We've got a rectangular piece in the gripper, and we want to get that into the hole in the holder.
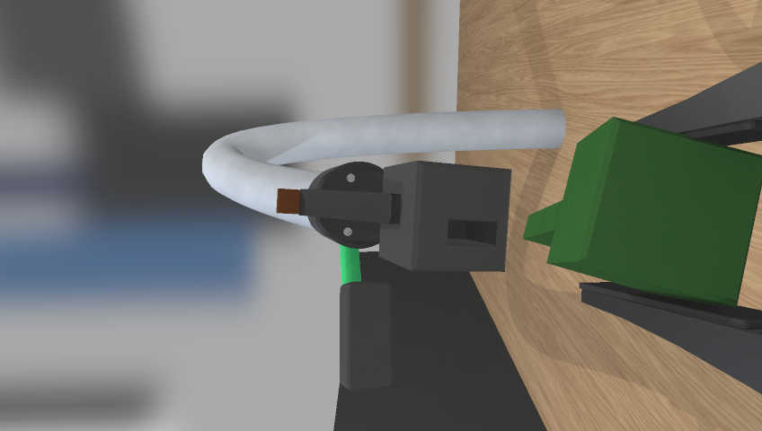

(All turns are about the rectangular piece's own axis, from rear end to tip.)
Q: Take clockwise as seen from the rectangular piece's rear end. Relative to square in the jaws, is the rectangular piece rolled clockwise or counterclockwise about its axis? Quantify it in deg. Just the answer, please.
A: clockwise, 14.6°
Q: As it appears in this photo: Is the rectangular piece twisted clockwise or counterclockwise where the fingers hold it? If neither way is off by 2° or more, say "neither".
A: clockwise
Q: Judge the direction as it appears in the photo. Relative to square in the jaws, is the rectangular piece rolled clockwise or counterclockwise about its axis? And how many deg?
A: clockwise, 14.6°
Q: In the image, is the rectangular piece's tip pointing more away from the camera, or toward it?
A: away
